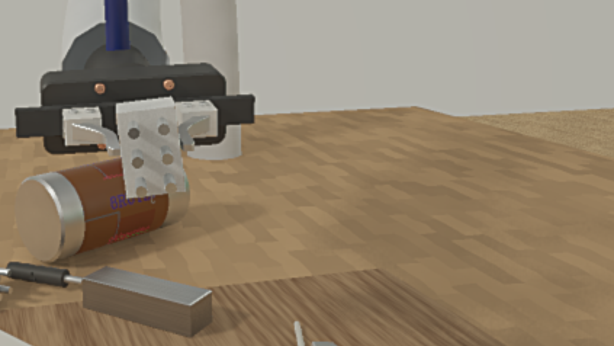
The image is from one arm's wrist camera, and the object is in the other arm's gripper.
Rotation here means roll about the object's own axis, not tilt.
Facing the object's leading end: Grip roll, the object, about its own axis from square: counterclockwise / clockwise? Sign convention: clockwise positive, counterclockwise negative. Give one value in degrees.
-4.8
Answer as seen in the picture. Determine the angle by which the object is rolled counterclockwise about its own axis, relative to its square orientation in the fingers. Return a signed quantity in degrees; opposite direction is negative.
4.8
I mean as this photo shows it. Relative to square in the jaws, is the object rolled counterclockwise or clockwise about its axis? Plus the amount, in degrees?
counterclockwise, 4.8 degrees
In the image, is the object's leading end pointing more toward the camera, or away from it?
toward
